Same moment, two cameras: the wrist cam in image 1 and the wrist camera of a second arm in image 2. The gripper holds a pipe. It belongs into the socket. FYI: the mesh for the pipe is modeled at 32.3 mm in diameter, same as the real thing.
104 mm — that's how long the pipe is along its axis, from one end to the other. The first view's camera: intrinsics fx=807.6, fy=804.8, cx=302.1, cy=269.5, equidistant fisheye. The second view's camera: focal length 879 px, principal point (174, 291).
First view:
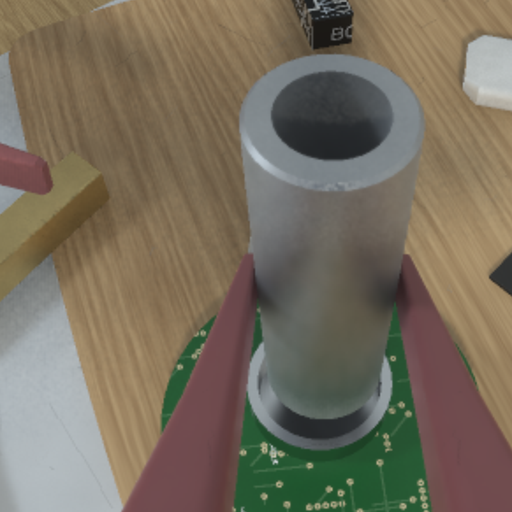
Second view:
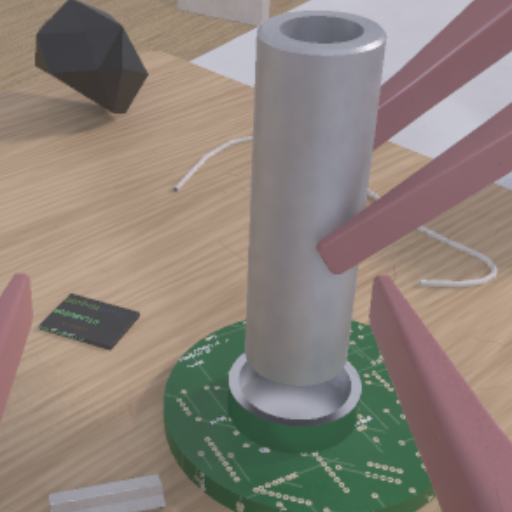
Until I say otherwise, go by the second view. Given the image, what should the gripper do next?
It's lined up and straight, so guide it straight in.
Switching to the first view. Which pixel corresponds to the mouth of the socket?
(319, 381)
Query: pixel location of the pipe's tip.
(324, 365)
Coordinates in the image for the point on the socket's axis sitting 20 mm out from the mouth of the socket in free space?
(320, 352)
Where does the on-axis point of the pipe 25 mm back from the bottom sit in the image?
(325, 325)
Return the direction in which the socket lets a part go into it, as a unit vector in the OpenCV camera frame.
[0.01, 0.52, 0.86]
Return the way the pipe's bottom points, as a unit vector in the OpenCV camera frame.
[0.01, 0.52, 0.85]
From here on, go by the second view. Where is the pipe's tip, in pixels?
(295, 352)
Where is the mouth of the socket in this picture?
(294, 381)
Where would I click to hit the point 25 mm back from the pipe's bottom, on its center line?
(300, 287)
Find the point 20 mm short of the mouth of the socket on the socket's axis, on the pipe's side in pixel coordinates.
(298, 332)
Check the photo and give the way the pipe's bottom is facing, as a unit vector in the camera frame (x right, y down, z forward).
[0.02, 0.82, 0.57]
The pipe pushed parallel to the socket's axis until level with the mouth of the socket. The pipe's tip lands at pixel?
(293, 379)
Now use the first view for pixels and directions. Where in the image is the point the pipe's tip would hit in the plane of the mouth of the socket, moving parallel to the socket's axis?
(323, 381)
